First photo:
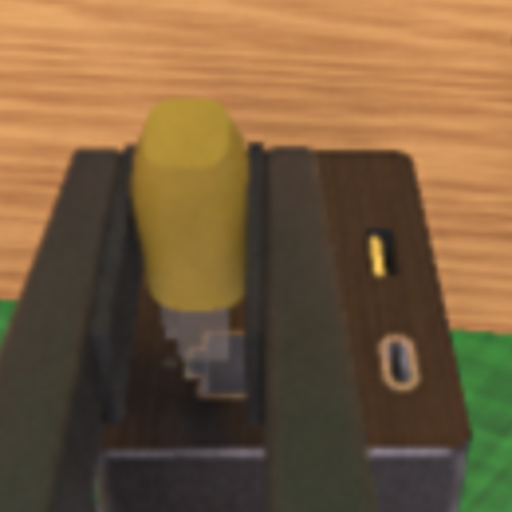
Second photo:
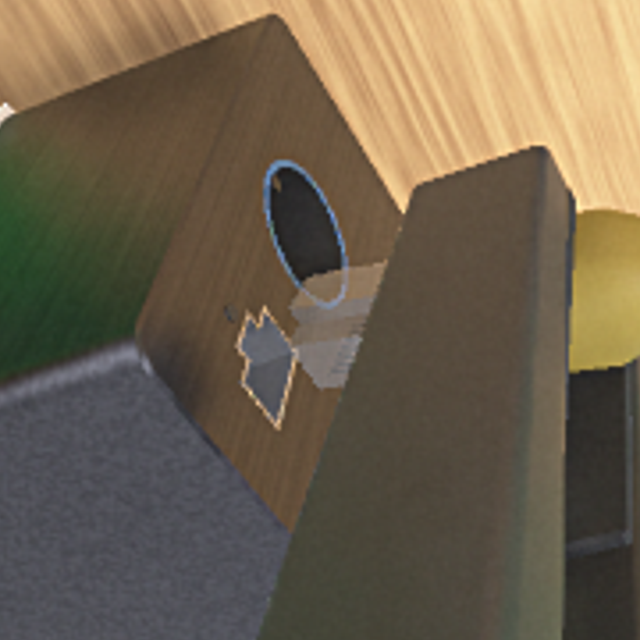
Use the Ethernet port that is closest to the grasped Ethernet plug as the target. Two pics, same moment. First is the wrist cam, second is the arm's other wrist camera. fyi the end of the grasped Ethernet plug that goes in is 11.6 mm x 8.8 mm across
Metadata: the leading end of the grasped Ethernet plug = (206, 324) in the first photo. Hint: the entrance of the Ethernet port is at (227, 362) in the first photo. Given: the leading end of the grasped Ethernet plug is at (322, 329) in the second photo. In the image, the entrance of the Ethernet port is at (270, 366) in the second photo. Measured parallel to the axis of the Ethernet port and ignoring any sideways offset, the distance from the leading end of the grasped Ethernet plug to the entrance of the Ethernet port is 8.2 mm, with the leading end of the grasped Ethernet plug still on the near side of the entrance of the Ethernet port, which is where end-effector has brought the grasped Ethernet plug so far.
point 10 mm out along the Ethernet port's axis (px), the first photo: (225, 312)
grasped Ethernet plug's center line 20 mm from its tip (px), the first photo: (197, 242)
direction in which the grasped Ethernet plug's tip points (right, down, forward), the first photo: [0.01, 0.65, 0.76]
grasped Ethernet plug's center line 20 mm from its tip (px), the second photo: (480, 305)
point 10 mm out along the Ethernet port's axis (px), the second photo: (349, 340)
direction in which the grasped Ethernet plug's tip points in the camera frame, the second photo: [-0.91, 0.15, 0.39]
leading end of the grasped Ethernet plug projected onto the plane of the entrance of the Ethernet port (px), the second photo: (256, 351)
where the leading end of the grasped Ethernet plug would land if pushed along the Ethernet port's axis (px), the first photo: (208, 365)
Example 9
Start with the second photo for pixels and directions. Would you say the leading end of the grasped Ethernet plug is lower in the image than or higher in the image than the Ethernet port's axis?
higher
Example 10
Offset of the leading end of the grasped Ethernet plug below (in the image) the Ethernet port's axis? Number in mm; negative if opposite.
-2.1
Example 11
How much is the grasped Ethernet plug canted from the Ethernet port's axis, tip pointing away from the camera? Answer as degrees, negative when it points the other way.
13
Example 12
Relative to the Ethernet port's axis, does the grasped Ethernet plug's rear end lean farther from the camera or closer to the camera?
closer
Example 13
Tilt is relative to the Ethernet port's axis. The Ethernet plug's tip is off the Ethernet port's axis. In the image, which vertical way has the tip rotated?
Up
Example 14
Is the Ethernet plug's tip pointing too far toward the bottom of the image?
No
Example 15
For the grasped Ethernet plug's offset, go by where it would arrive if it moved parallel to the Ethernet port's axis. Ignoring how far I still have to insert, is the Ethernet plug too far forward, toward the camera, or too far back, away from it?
It's too far forward.
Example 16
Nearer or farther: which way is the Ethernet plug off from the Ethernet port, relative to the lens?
Nearer
